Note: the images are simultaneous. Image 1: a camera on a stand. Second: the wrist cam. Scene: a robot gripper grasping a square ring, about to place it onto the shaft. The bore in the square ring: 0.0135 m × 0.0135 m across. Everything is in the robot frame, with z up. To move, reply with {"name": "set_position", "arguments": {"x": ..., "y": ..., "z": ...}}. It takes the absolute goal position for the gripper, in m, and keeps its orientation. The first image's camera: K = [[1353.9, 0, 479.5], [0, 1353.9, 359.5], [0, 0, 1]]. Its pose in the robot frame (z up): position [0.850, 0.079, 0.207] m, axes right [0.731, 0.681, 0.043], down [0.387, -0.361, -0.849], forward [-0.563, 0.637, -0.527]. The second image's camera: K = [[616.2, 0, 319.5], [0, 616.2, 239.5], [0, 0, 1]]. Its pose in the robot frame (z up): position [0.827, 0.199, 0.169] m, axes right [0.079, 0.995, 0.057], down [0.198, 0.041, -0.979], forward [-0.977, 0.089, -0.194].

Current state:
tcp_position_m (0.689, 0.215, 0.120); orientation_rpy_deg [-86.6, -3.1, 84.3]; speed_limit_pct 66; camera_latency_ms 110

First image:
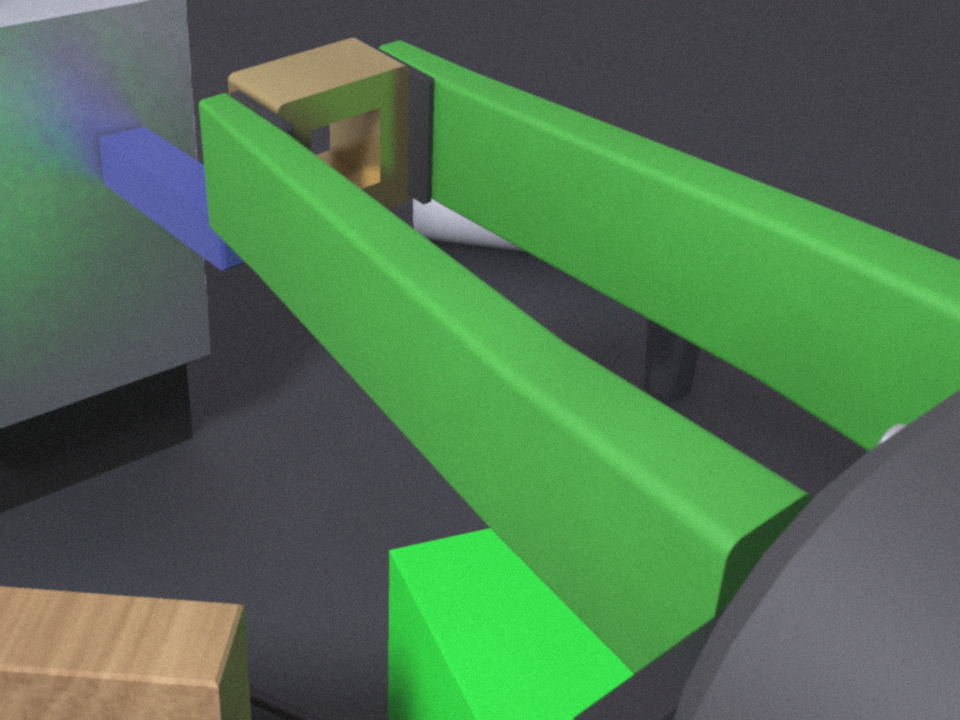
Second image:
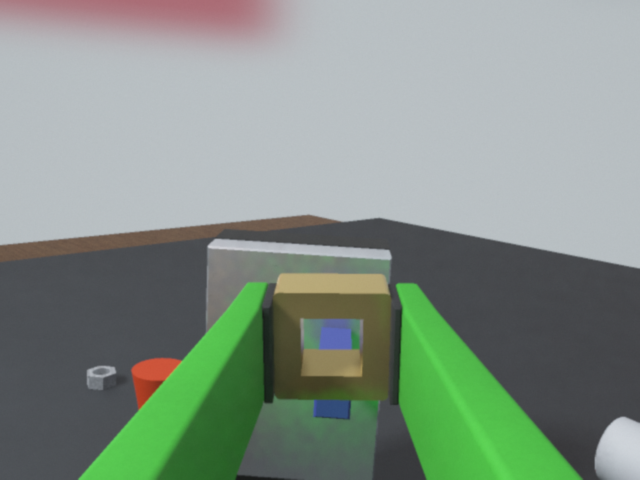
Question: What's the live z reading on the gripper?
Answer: 0.120 m
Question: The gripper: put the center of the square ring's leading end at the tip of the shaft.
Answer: {"name": "set_position", "arguments": {"x": 0.668, "y": 0.219, "z": 0.089}}
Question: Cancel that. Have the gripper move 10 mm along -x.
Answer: {"name": "set_position", "arguments": {"x": 0.679, "y": 0.215, "z": 0.120}}
